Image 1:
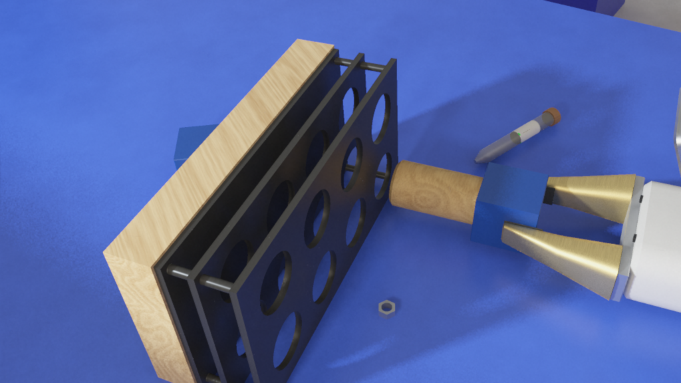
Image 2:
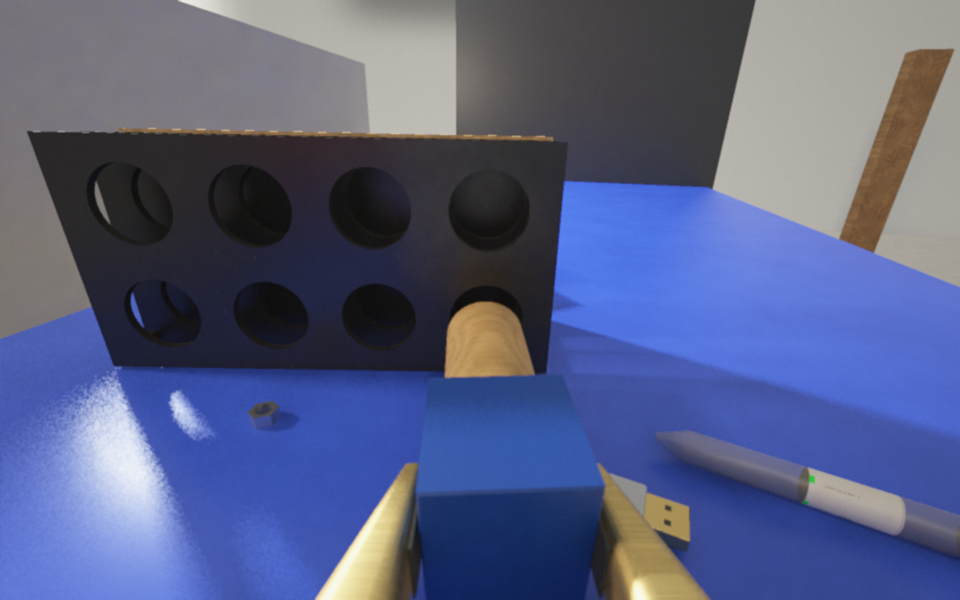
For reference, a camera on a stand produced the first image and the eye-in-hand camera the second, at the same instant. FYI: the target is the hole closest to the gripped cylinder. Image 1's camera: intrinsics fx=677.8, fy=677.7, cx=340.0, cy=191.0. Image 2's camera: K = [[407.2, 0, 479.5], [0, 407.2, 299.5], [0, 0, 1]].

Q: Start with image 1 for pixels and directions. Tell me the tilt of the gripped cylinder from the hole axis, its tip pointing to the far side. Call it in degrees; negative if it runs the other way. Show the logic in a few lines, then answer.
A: If it were straight, the gripped cylinder would be seen about 75° from end-on
It's seen about 78° from end-on
Its back end leans 78 - 75 = 3° to the far side, so its tip points to the near side
Answer: -3
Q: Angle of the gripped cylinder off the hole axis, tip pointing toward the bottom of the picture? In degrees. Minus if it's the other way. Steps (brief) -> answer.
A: Tip at [395, 182]
50 mm back along its center line: [469, 199]
If it were straight, that would be at [468, 198]
The difference has a component of 0.0 px toward the top of the picture
At about 1.55 px/mm, that's 0.0 / 1.55 = 0.0 mm
Its back end leans asin(0.0 / 50) = 0° that way
Answer: 0
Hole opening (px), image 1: [383, 176]
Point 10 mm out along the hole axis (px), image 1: [397, 179]
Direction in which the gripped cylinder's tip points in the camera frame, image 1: [-0.93, -0.22, 0.28]
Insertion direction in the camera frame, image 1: [-0.91, -0.22, 0.34]
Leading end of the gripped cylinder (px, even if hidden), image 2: [484, 333]
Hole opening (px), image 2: [486, 320]
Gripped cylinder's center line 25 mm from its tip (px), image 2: [488, 366]
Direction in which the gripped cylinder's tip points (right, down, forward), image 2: [-0.04, -0.42, 0.91]
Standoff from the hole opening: 8.9 mm
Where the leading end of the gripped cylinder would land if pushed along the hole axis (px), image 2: [484, 324]
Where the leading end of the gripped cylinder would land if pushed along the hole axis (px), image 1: [383, 179]
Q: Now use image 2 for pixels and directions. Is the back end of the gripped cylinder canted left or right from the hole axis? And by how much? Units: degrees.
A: 2° right
